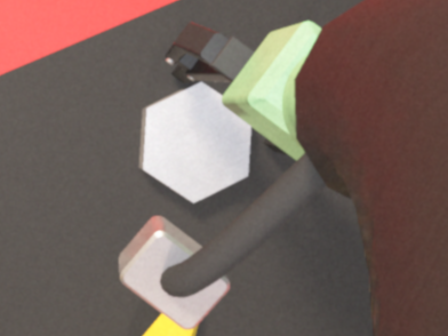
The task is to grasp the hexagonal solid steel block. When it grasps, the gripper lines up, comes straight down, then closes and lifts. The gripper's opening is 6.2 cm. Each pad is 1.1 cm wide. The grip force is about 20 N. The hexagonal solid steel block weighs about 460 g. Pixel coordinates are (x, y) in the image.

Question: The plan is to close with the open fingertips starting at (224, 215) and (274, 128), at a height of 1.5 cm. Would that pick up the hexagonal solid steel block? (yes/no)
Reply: no
